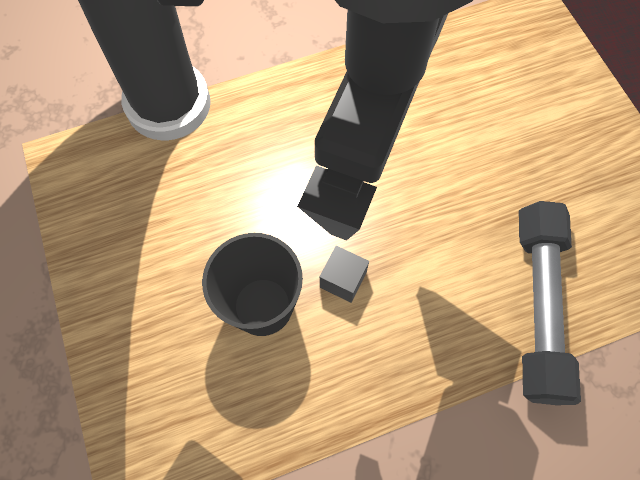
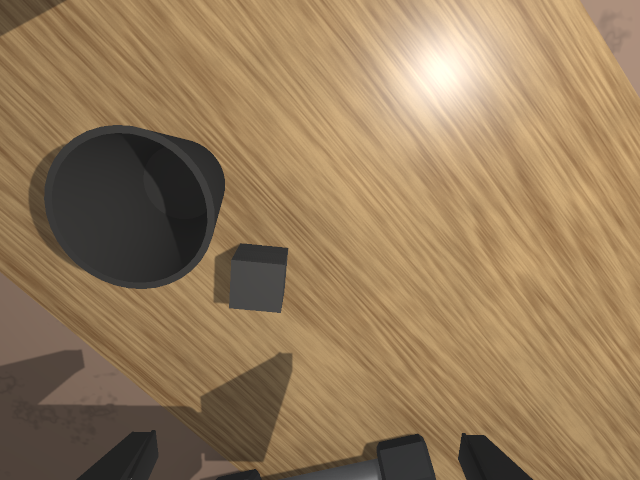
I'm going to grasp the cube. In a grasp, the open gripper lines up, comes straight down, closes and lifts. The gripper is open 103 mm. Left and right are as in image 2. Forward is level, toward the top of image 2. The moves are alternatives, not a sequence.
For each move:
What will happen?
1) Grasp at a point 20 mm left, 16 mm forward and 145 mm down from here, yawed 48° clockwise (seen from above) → A finger hits the cup on the way in.
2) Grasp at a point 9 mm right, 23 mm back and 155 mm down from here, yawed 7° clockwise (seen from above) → A finger hits the cube on the way in.
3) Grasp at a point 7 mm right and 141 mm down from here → A finger hits the cube on the way in.
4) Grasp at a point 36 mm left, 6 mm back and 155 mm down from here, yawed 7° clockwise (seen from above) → It's held firmly, and lifts cleanly.
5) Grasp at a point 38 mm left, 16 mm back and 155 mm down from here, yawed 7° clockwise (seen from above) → It's held firmly, and lifts cleanly.
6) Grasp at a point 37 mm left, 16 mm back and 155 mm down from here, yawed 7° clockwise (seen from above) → It's held firmly, and lifts cleanly.
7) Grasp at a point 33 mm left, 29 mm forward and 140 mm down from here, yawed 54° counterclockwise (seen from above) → It slips out as the fingers close.
